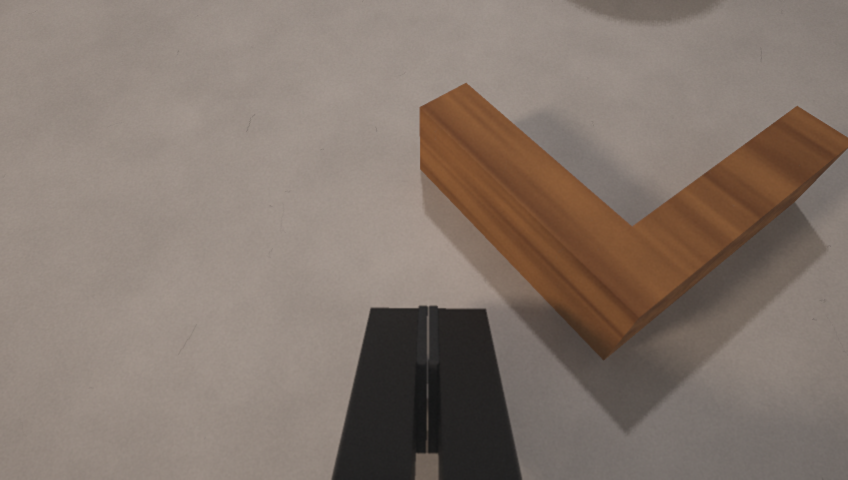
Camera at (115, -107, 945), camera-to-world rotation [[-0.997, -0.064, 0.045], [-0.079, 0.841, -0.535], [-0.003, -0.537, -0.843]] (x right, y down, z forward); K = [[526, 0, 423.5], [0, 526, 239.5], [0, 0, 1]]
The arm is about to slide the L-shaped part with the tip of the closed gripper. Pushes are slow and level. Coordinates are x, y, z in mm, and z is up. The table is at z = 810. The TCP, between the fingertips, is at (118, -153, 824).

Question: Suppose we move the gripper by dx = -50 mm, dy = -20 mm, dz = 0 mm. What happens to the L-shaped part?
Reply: It slides, and turns counterclockwise by about 20° (seen from above).

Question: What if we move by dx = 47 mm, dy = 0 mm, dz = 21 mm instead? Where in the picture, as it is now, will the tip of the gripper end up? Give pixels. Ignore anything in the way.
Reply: (206, 292)
